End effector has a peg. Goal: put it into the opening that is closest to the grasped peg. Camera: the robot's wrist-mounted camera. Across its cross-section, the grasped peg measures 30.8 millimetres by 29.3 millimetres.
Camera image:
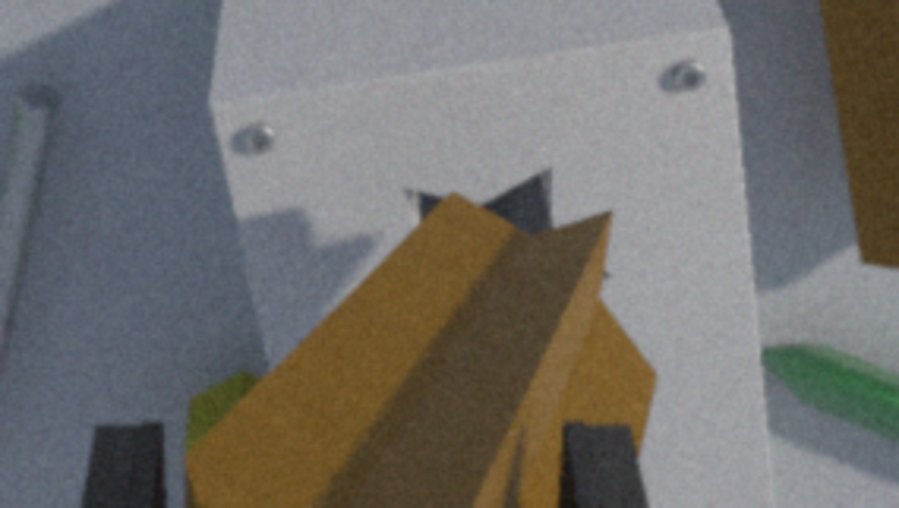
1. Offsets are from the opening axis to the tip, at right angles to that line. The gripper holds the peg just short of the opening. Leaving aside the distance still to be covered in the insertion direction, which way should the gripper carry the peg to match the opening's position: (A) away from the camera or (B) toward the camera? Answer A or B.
A
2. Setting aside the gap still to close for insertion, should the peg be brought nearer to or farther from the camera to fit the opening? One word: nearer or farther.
farther
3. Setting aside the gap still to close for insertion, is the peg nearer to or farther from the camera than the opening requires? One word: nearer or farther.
nearer
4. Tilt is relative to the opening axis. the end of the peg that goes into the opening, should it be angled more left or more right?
left
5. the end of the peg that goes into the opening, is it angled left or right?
right
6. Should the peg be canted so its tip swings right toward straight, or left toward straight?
Left
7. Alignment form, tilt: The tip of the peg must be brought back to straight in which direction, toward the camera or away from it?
The tip must be brought back 26.5° toward the camera.
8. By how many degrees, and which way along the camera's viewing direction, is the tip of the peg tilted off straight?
26.5° away from the camera
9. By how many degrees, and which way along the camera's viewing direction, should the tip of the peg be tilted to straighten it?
26.5° toward the camera
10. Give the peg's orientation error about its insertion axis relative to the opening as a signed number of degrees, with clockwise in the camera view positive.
9.6°
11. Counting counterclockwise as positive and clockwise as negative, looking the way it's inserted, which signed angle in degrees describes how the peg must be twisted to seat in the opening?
9.6°
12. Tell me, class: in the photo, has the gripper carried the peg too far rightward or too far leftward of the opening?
It has carried it too far rightward.
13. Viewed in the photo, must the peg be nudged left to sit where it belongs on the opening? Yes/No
Yes
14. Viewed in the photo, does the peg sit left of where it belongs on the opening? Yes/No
No
